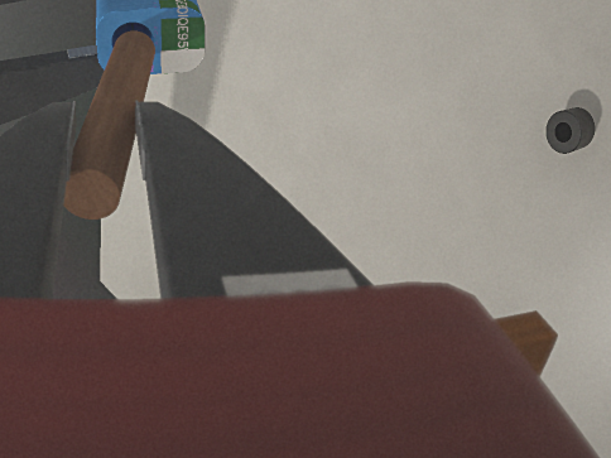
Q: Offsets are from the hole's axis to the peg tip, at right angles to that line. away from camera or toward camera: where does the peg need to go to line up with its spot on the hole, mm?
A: toward camera, 1.5 mm

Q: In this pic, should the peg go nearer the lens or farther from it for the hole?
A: Nearer

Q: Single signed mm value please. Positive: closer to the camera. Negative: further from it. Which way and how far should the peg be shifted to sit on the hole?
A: 1.5

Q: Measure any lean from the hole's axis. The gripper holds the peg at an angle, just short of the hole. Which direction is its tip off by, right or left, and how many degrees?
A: Right, 9.3 degrees

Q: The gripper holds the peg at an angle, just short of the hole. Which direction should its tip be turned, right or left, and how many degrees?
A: Left, 9.3 degrees

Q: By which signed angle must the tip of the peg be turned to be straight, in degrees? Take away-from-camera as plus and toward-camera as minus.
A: -4.2°

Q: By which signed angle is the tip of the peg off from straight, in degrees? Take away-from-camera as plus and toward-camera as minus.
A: +4.2°
